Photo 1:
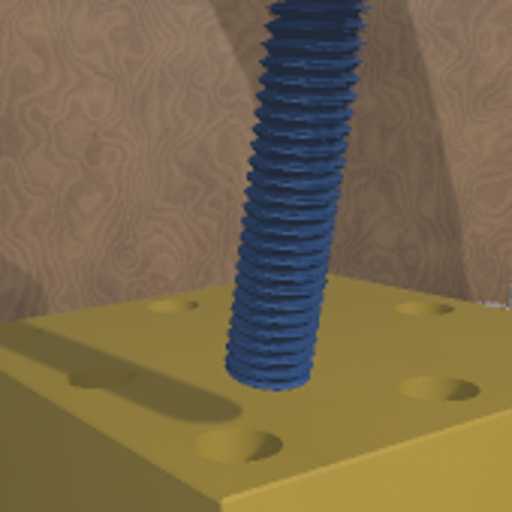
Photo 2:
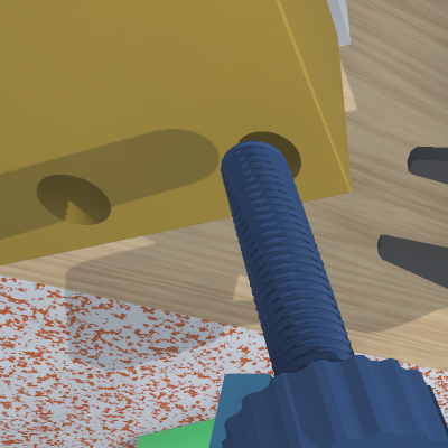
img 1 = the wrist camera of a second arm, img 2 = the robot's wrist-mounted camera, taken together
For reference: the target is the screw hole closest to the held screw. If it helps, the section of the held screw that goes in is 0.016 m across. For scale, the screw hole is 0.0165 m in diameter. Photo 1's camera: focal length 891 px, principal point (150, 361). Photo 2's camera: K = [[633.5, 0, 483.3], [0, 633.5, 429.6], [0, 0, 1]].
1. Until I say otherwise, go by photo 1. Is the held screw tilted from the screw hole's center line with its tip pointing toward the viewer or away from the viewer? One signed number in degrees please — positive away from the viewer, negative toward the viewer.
9
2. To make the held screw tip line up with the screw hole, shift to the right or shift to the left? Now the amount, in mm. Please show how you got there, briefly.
Tip at (267, 371), screw hole at (236, 444)
Gap along the axis ≈ 12.2 mm
Pushed straight in, it lands at (267, 435)
Its miss has a component of 31.4 px to the right
Scale that way ≈ 5.54 px/mm
Offset = 31.4 / 5.54 = 5.7 mm
Final answer: left, 5.7 mm
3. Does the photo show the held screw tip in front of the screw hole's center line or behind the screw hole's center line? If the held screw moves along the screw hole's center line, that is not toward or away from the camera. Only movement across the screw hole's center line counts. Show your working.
Photo 1: tip at (267, 371), screw hole at (236, 444)
Photo 2: tip at (254, 169), screw hole at (268, 159)
Let g be the gap along the axis, d the offset away from photo 1's camera, and s the offset to the right in photo 1
s ≈ 5.7 mm
In photo 1 it looks 13.0 mm out along the axis: 0.93 g + 0.37 d - 0.01 s = 13.0
In photo 2 it looks -3.0 mm across the axis (right is positive): -0.97 d + 0.24 s = -3.0
Solving: g = 12.2 mm, d = 4.5 mm
Final answer: behind
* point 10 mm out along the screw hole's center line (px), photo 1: (235, 391)
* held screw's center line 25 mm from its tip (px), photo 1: (285, 239)
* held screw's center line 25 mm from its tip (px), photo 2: (276, 238)
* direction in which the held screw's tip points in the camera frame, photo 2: [-0.36, -0.81, 0.47]
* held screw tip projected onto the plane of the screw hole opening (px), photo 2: (255, 135)
